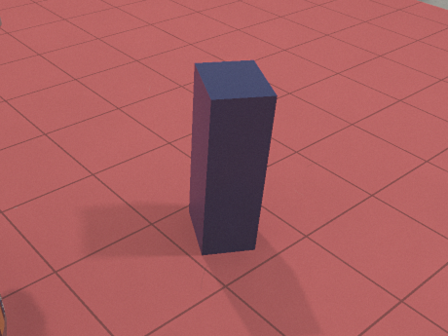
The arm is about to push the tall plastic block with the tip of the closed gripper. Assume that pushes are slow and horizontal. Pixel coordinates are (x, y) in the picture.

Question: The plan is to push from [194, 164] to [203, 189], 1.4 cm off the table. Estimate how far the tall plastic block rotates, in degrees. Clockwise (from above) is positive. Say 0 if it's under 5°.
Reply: -28
